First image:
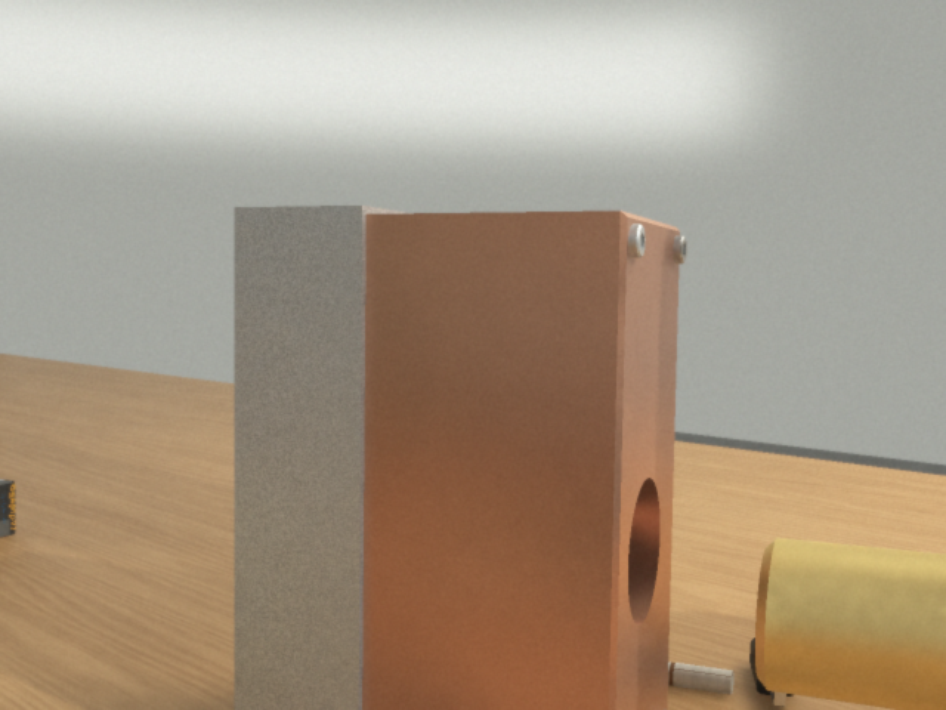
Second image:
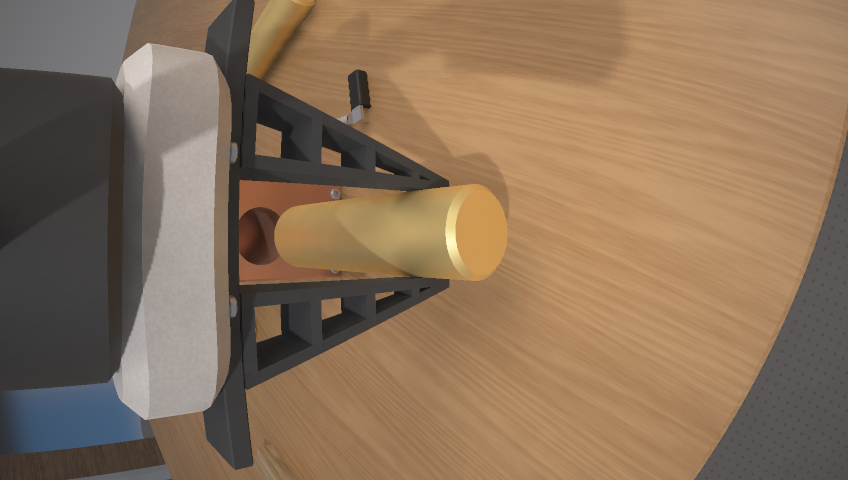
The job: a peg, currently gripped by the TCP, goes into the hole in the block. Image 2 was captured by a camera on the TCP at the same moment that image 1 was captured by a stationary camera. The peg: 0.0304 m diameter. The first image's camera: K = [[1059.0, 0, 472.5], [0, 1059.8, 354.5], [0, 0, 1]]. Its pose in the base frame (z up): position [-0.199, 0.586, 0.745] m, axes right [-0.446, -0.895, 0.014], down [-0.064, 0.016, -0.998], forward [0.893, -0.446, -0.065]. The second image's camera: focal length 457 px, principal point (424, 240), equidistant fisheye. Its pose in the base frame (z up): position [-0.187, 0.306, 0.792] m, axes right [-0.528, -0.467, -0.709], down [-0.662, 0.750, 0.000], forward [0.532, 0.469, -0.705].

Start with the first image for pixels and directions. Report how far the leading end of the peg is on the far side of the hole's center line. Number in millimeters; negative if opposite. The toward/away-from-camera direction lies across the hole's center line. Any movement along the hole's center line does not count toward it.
2.3

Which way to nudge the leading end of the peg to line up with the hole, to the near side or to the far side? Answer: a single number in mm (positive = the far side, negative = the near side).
-2.3

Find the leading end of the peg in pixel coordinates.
(763, 611)

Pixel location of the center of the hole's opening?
(645, 550)

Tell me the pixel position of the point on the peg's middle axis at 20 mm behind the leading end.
(867, 624)

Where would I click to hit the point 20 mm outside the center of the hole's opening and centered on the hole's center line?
(741, 560)

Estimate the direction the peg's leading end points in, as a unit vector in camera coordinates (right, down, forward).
[-0.93, -0.04, 0.37]

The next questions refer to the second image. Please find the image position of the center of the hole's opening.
(261, 236)

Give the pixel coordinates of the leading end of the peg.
(299, 236)

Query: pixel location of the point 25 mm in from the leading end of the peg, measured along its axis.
(326, 235)

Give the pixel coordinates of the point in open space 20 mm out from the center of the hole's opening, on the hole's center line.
(277, 235)

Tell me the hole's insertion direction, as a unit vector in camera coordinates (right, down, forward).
[-0.70, 0.00, 0.71]

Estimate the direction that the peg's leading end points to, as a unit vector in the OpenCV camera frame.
[-0.70, 0.00, 0.71]

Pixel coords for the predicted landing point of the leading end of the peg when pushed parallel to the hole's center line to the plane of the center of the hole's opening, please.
(277, 236)

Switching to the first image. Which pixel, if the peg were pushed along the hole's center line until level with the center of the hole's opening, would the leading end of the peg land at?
(643, 597)
